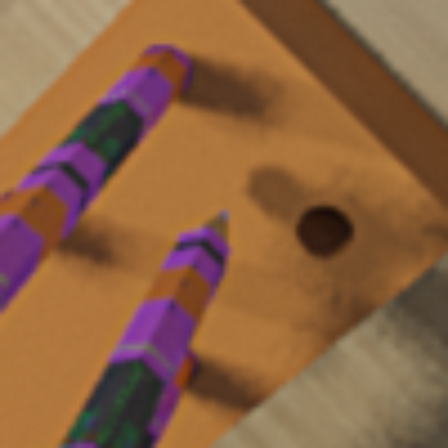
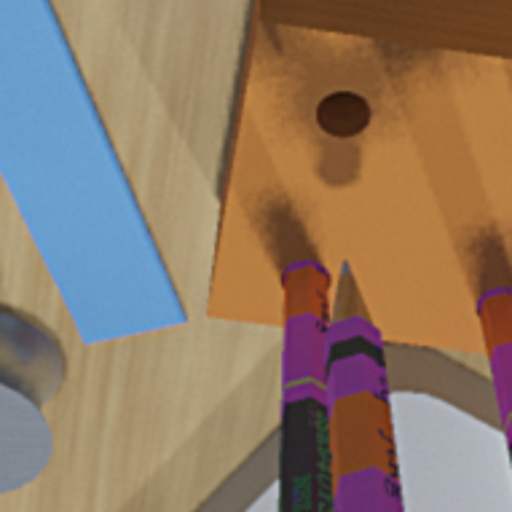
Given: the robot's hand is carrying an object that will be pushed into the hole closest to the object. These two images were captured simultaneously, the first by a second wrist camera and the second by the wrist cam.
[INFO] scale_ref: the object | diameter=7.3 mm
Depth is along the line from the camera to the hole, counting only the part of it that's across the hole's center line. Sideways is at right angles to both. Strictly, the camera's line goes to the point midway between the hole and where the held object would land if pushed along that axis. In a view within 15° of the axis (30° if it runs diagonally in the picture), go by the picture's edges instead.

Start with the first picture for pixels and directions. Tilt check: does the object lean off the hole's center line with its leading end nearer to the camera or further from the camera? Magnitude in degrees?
nearer, 1.9°
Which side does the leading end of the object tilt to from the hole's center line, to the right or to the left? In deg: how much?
left, 1.0°
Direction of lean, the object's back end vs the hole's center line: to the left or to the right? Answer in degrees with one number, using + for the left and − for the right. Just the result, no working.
-1.0
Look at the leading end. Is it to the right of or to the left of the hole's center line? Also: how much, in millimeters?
left, 12.8 mm
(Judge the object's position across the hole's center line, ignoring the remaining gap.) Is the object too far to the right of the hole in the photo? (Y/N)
N
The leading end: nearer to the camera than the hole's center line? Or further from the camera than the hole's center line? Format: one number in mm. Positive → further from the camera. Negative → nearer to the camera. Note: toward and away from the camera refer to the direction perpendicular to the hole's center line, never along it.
-2.4
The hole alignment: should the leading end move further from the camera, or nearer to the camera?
further
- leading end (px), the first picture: (225, 213)
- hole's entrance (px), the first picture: (325, 232)
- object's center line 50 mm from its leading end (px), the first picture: (126, 397)
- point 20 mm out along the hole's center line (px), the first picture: (301, 288)
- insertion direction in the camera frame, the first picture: [0.32, -0.37, 0.87]
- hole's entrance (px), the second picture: (343, 114)
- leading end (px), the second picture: (345, 261)
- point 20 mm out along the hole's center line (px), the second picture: (349, 209)
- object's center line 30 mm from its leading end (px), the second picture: (364, 463)
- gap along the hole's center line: 14.8 mm
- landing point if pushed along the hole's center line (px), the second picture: (341, 189)
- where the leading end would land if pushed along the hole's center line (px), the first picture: (247, 175)
